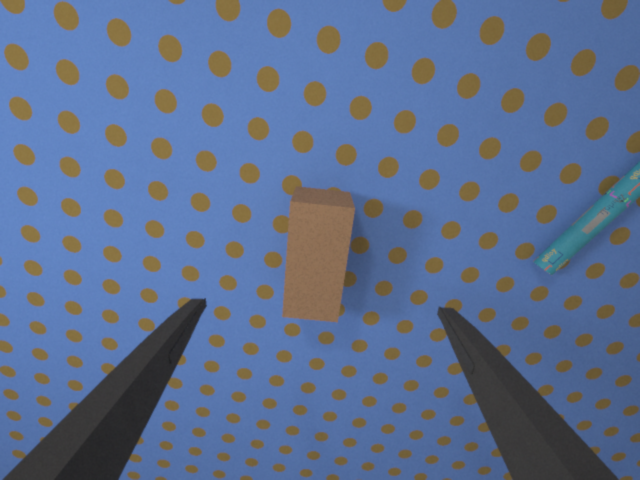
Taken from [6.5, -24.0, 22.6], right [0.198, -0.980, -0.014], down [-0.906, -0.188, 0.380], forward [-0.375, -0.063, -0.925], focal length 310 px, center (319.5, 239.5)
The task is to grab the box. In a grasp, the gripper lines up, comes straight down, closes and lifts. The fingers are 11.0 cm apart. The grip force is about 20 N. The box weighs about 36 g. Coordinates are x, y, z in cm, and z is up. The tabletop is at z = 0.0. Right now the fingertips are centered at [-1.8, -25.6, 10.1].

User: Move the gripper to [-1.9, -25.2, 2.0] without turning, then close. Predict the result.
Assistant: It's held firmly, and lifts cleanly.
